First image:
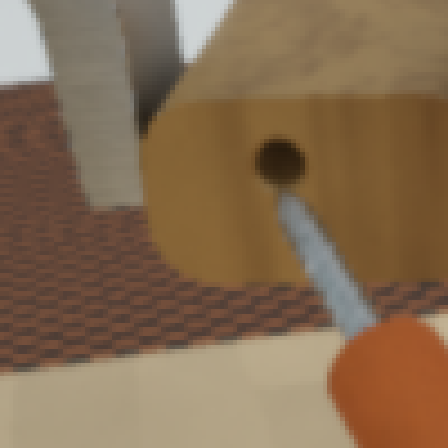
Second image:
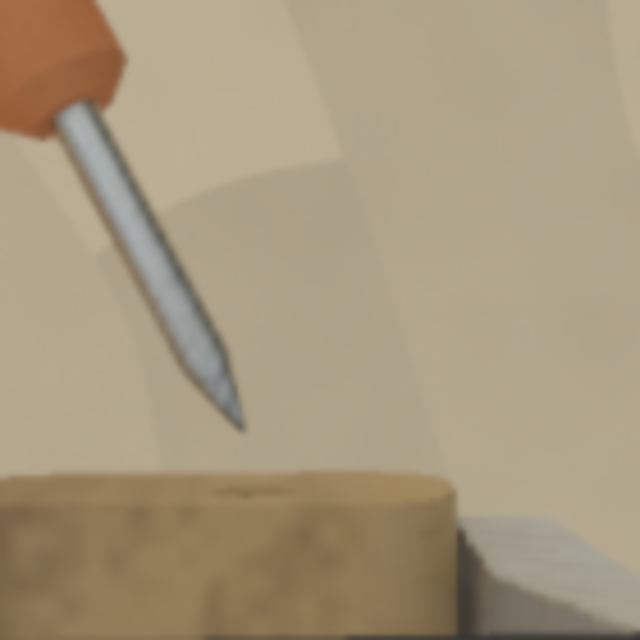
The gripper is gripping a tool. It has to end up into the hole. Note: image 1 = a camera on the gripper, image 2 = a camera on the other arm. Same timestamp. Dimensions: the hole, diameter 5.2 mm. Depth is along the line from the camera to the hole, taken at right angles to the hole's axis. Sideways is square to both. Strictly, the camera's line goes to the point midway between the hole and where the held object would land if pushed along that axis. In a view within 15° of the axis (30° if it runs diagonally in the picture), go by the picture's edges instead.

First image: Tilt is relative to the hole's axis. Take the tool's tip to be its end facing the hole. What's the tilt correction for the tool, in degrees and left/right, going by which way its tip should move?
31° right
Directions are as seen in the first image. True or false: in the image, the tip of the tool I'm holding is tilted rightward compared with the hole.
False
